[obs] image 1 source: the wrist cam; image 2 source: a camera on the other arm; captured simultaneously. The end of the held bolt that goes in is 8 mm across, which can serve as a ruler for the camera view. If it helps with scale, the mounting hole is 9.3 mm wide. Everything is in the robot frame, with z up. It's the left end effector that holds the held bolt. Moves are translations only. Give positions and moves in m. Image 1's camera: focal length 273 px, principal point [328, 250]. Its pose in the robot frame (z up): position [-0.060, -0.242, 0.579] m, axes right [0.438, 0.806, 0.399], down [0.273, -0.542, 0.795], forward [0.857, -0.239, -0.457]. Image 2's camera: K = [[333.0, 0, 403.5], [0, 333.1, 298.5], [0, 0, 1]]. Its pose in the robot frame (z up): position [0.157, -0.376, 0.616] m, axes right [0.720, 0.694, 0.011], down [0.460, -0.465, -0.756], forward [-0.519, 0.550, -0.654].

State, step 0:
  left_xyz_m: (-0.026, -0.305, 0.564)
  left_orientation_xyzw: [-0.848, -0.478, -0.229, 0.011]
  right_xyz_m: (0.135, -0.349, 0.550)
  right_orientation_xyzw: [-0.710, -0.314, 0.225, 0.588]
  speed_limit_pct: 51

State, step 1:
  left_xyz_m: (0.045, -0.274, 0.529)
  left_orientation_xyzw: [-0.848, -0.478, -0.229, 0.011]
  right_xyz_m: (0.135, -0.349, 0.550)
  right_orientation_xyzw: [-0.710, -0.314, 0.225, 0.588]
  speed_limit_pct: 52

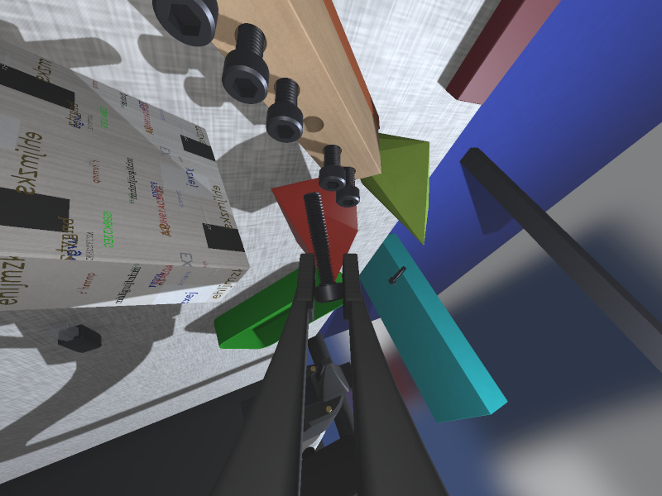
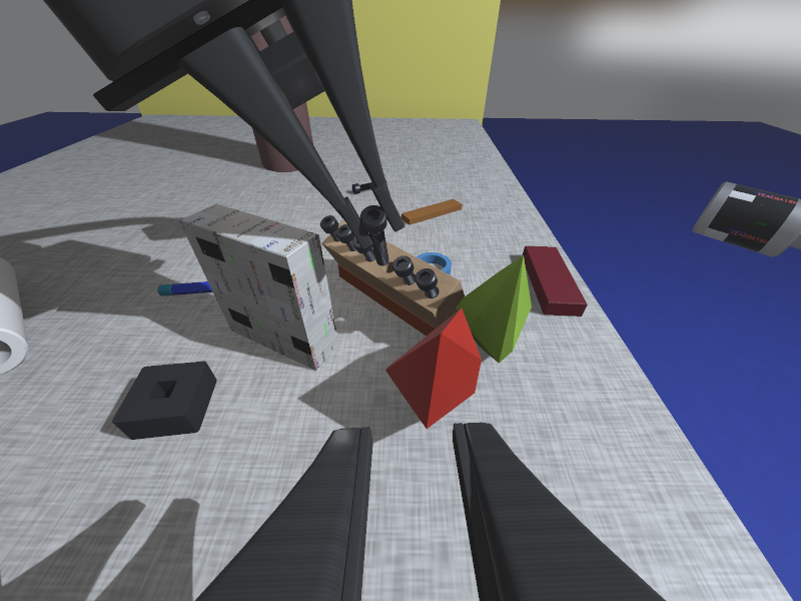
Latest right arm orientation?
[-0.710, -0.314, 0.225, 0.588]

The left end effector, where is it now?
(0.045, -0.274, 0.529)

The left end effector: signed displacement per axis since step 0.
(0.071, 0.031, -0.035)

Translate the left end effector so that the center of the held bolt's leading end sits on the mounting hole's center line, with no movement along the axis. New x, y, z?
(0.033, -0.268, 0.532)
